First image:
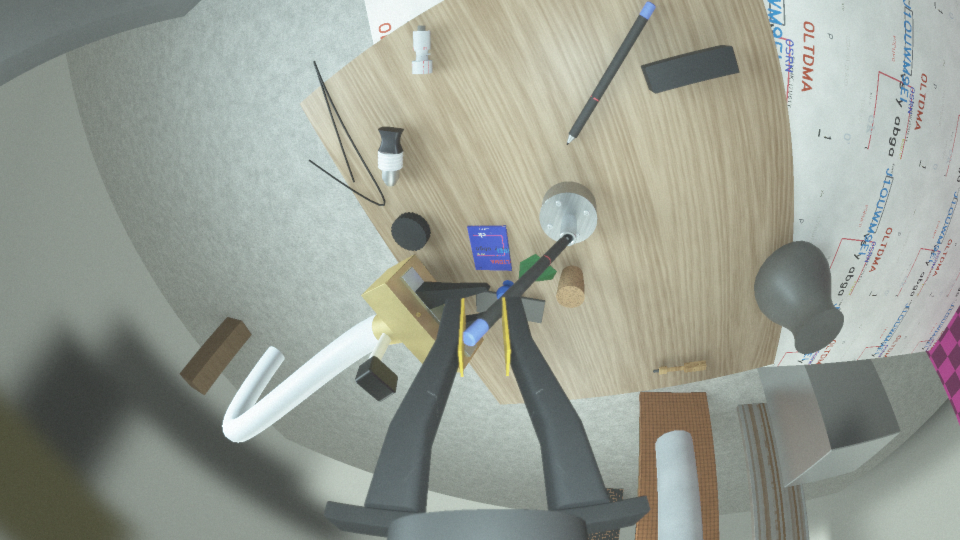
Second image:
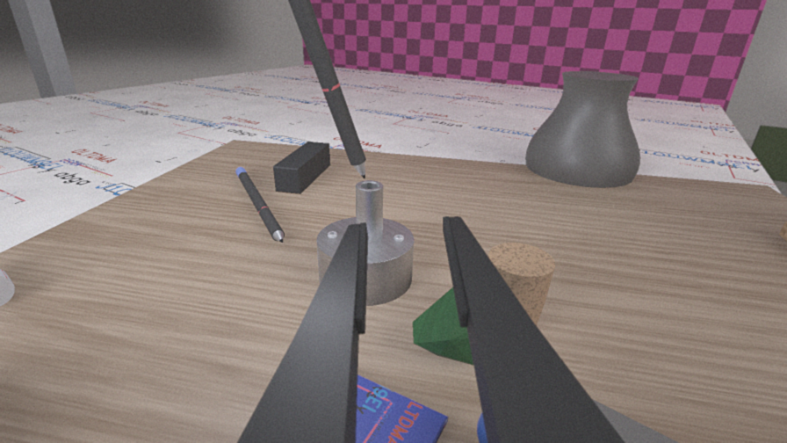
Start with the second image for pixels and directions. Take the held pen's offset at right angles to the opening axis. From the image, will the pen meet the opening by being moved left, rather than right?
No
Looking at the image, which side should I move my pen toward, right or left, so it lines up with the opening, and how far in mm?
Right, 2.4 mm
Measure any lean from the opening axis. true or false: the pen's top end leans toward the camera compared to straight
true
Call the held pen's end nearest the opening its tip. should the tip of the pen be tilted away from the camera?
no
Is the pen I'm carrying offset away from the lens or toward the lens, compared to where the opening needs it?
It's offset away from the lens.
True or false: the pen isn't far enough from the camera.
False
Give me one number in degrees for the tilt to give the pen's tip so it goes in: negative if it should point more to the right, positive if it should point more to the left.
+17°
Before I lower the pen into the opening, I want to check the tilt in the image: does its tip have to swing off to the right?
No
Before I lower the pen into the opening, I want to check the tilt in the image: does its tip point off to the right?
Yes
